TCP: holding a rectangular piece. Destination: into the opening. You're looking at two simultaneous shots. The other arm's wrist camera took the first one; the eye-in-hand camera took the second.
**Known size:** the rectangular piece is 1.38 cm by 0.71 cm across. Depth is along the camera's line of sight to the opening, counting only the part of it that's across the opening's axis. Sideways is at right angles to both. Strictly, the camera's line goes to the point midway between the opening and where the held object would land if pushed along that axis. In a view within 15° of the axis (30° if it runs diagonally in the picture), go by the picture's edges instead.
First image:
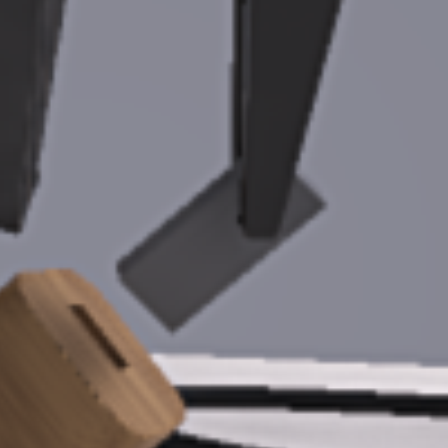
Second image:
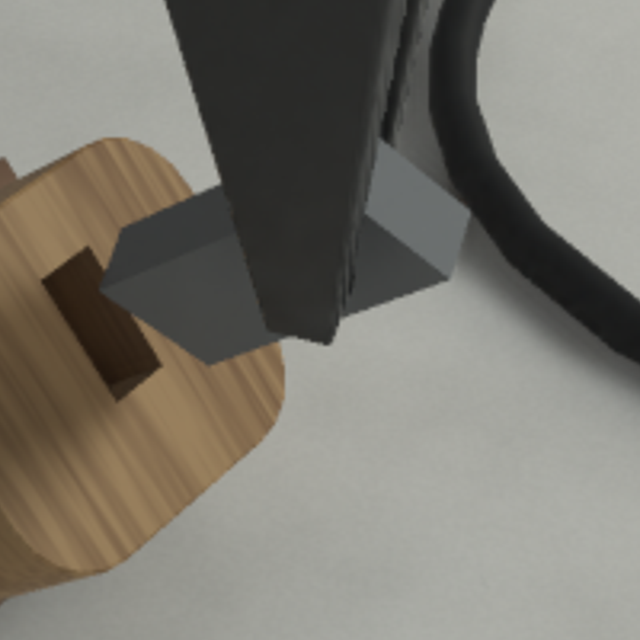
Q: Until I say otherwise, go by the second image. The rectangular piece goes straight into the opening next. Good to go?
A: Not yet. Roll the rectangular piece 28.3° clockwise, as seen from its tail end. Then slide it straight in.
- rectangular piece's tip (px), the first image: x=144, y=298
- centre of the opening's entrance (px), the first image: x=99, y=336
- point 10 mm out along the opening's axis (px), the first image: x=143, y=300
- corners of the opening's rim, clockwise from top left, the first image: x=68, y=305, x=81, y=303, x=130, y=367, x=118, y=370
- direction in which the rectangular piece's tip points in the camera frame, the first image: [-0.74, 0.63, 0.25]
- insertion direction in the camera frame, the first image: [-0.74, 0.63, 0.25]
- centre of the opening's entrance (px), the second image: x=102, y=323
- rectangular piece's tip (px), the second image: x=165, y=297
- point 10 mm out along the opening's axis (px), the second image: x=163, y=299
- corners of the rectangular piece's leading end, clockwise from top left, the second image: x=121, y=227, x=229, y=304, x=208, y=366, x=98, y=290
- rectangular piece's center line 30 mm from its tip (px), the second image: x=373, y=214
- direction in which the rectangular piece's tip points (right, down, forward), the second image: [-0.65, 0.12, 0.75]
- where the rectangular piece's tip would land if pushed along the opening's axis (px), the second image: x=102, y=323
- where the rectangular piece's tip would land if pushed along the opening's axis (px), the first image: x=99, y=336
